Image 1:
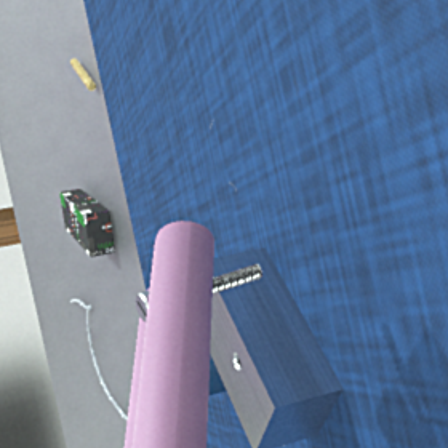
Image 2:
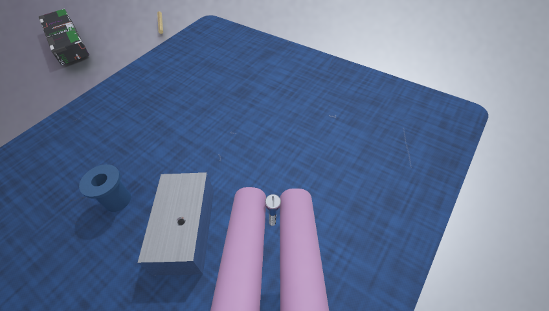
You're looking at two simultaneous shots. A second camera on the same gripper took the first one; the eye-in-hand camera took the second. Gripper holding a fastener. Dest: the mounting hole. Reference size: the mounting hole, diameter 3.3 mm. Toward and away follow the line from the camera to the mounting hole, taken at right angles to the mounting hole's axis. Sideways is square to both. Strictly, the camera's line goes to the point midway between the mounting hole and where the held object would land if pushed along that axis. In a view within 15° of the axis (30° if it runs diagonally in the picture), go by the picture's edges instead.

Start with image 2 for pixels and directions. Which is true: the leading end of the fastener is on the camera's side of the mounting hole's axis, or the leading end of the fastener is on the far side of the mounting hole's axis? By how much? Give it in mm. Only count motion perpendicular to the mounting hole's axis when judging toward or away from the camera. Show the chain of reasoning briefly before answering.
Image 2: tip at (272, 222), mounting hole at (180, 221)
Image 1: tip at (258, 271), mounting hole at (237, 361)
Let g be the gap along the axis, d the offset away from image 2's camera, and s the offset to the right in image 2
s ≈ 36.7 mm
In image 2 it looks -22.3 mm out along the axis: 0.53 g + 0.82 d - 0.2 s = -22.3
In image 1 it looks -8.5 mm out along the axis: 0.94 g + 0.27 d - 0.21 s = -8.5
Solving: g = 5.4 mm, d = -21.7 mm
So: 21.7 mm to the camera's side
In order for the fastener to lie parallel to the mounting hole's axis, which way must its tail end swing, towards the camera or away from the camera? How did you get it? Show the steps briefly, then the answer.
Tip at (272, 222)
20 mm back along its center line: (272, 206)
If it were straight, that would be at (269, 199)
The difference has a component of 7.8 px towards the camera
At about 2.37 px/mm, that's 7.8 / 2.37 = 3.3 mm
Its tail end leans asin(3.3 / 20) = 9° that way, so its tip points away from the camera
So: Away
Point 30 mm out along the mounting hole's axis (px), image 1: (121, 390)
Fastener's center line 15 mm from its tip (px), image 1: (192, 292)
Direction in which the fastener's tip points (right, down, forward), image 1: [0.87, -0.28, 0.40]
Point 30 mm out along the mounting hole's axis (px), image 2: (157, 186)
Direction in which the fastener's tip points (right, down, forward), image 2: [-0.01, 0.49, 0.87]
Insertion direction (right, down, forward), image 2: [0.05, 0.62, 0.79]
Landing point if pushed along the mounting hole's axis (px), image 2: (273, 227)
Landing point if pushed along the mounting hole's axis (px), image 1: (282, 265)
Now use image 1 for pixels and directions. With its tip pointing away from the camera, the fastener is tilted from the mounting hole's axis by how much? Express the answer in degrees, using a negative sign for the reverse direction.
8
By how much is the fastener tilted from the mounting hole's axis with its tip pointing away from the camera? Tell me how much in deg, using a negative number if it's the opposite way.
8
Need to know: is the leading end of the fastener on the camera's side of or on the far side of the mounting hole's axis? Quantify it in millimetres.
38.6 mm to the camera's side
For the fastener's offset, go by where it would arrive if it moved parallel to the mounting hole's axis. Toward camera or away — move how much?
38.6 mm away from the camera.
